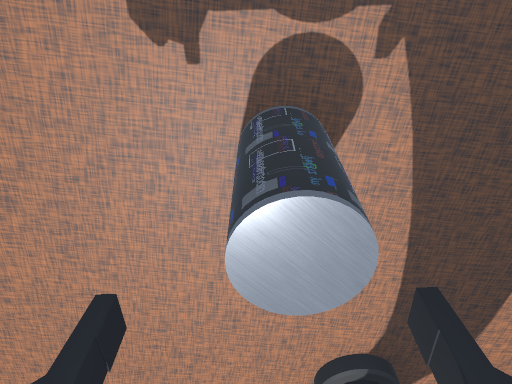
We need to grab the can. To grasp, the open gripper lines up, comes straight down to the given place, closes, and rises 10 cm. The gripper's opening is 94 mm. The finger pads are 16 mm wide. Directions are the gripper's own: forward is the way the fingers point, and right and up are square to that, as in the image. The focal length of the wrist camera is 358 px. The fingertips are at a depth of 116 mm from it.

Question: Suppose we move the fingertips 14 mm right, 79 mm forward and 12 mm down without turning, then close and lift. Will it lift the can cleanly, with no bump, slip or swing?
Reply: Yes

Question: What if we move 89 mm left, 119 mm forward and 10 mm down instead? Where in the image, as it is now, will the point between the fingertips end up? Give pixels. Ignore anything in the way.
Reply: (120, 175)

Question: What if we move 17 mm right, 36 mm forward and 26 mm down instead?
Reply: (303, 286)

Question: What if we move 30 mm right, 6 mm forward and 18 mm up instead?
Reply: (358, 251)

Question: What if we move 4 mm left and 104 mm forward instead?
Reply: (254, 168)

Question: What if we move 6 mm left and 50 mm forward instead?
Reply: (250, 222)

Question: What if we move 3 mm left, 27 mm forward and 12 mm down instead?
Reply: (256, 278)
